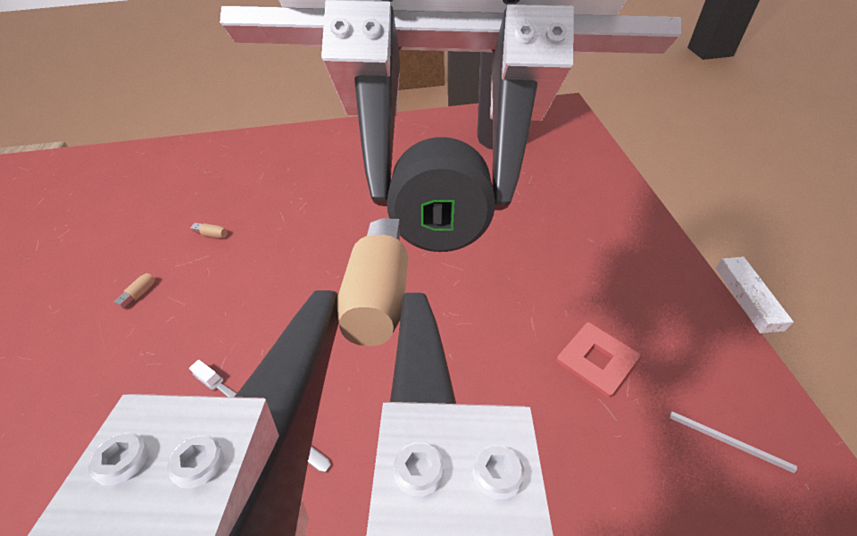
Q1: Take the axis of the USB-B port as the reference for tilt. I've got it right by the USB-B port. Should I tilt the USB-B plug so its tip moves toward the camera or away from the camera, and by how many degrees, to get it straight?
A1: Tip toward the camera, 4°
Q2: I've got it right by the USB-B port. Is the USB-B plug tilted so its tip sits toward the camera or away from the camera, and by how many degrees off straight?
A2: Tip away from the camera, 4°
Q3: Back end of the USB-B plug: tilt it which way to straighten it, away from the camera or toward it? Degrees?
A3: Away from the camera, 4°
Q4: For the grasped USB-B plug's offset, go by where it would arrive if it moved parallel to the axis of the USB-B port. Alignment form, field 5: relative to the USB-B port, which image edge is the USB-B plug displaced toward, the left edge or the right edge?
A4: Left edge
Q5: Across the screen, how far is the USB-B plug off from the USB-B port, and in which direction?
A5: 13.2 mm to the left
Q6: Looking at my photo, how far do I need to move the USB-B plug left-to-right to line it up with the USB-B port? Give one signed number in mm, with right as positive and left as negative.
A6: +13.2 mm
